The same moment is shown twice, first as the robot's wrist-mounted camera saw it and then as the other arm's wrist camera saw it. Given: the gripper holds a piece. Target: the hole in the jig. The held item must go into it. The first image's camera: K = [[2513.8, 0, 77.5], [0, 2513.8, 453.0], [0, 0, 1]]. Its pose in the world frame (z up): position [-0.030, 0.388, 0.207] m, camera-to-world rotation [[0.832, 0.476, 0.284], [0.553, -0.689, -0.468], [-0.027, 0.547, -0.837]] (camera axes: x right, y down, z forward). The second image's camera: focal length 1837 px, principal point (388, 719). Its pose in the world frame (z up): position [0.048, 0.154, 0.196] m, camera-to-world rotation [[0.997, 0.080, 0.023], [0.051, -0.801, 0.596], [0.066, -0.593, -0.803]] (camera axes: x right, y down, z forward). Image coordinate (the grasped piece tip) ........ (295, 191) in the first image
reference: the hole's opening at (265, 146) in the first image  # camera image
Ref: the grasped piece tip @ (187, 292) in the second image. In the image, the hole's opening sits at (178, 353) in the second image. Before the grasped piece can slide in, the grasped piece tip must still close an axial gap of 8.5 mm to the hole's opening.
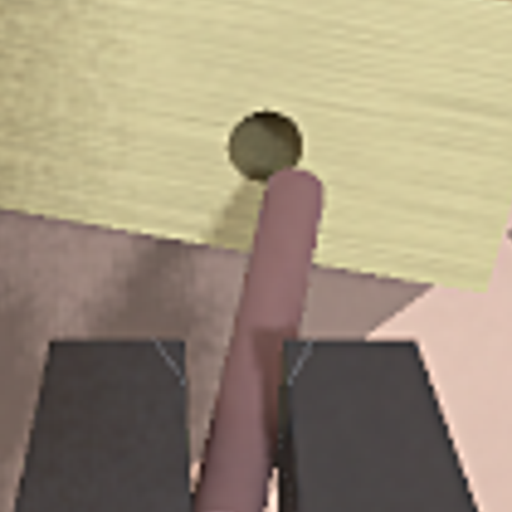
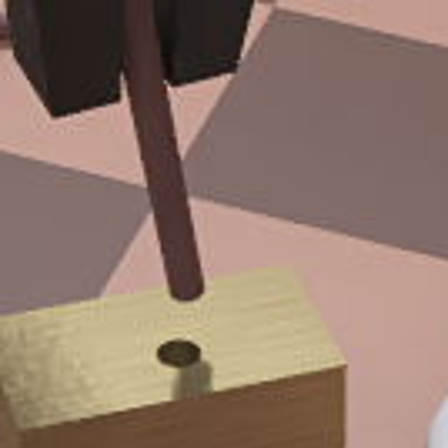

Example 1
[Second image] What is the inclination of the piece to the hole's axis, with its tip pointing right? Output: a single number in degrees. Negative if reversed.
6
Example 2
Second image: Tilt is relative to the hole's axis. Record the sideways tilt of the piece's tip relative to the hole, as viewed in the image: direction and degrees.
Right, 6°
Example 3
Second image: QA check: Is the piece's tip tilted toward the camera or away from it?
The tip is tilted 9° away from the camera.
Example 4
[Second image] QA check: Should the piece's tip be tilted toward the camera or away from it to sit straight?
The tip should be tilted 9° toward the camera.
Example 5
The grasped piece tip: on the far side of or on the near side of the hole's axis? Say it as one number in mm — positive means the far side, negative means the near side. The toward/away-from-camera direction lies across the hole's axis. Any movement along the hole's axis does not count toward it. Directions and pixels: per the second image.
0.6
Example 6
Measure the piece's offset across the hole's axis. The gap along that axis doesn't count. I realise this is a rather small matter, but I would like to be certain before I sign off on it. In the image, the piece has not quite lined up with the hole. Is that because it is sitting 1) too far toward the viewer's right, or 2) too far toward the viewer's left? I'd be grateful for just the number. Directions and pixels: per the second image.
1
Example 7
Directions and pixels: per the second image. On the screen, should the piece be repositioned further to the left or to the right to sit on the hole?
It should be repositioned further to the left.
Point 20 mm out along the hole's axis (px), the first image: (282, 253)
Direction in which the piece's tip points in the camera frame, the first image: [0.17, -0.54, 0.83]
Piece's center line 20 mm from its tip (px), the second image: (161, 162)
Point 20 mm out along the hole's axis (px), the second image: (169, 213)
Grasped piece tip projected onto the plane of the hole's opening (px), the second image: (191, 350)
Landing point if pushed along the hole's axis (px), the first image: (287, 148)
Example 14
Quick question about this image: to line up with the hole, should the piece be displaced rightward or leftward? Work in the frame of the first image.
It should be displaced leftward.
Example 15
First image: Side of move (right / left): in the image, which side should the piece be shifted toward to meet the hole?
Left
